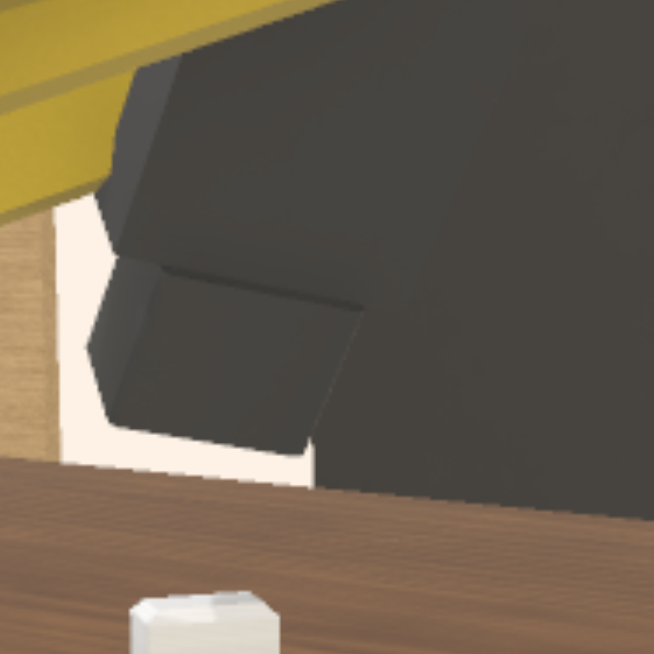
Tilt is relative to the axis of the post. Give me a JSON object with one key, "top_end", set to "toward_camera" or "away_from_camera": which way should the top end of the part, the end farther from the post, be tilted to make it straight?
{"top_end": "away_from_camera"}
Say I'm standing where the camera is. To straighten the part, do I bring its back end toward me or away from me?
Away
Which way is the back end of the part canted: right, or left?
It's canted right.
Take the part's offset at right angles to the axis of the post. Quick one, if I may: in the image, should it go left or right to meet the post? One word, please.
right
